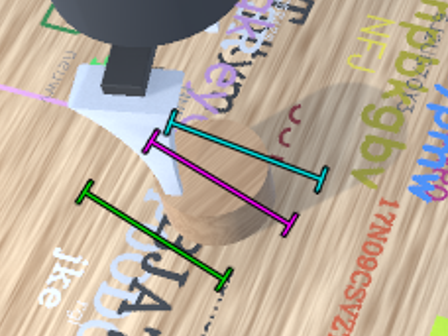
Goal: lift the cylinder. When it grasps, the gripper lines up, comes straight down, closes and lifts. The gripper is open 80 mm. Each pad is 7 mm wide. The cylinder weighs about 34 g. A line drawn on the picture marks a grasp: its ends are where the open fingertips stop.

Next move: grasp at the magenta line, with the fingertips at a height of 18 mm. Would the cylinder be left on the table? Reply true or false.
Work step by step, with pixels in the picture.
Open fingertips: (151, 141) and (289, 224)
Way in: clear.
The fingers overlap it by 10 mm from their tips.
Width at the pads: 50 mm
Once gripped, the pads press on it head-on.
Weight: about 34 g
Center of mass: (215, 182), 1 mm horizontally from the middle of where it's gripped
The pads can hold that.
Answer: false
